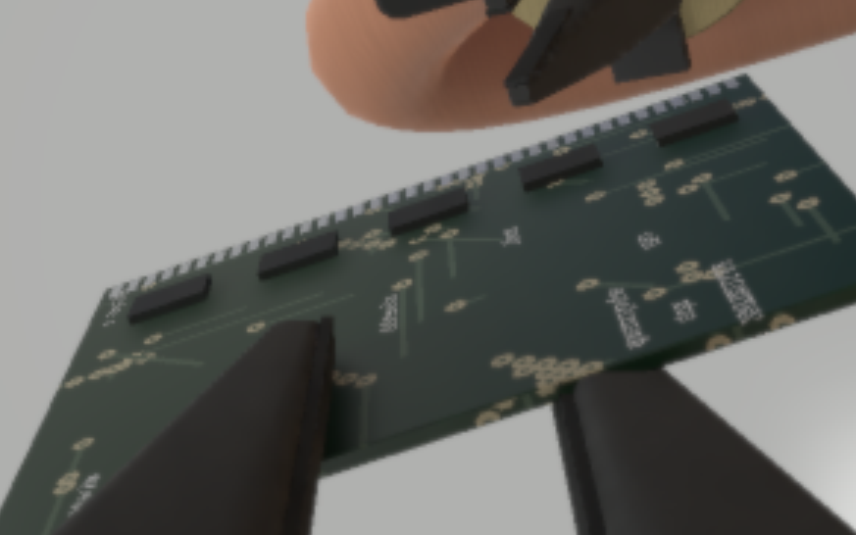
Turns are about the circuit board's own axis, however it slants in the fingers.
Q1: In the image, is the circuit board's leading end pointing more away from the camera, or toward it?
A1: away

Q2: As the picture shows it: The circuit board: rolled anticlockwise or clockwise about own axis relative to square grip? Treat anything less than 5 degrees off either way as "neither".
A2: anticlockwise
